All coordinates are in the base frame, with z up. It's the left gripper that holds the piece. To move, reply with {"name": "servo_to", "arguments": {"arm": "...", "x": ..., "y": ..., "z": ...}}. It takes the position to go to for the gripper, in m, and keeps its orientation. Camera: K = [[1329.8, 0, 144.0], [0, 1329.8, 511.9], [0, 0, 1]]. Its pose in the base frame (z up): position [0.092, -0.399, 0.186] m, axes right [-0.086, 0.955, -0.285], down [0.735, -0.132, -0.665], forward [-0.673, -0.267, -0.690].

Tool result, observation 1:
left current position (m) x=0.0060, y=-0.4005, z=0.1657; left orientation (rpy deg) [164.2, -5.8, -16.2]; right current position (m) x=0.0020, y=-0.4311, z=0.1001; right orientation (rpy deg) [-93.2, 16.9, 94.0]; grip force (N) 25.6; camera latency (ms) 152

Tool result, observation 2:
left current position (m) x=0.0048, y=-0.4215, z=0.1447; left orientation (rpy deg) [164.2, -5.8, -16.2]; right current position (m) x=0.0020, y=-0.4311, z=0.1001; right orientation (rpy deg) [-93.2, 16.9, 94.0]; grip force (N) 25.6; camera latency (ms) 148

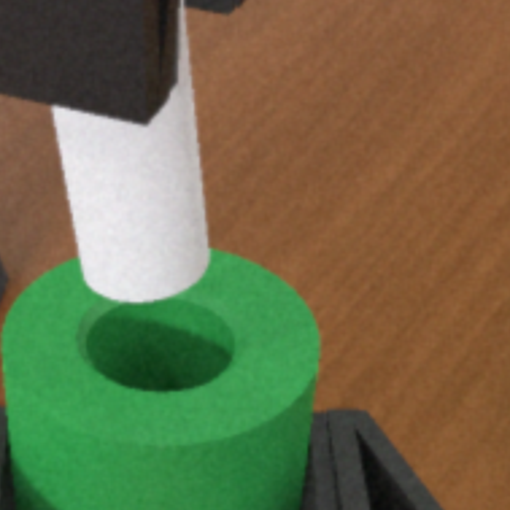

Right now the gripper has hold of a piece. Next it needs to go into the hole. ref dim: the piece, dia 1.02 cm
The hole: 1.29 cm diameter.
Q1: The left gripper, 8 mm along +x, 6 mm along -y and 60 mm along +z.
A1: {"name": "servo_to", "arguments": {"arm": "left", "x": 0.0128, "y": -0.4275, "z": 0.2047}}
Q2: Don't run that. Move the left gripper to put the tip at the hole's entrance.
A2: {"name": "servo_to", "arguments": {"arm": "left", "x": 0.0037, "y": -0.4228, "z": 0.1362}}
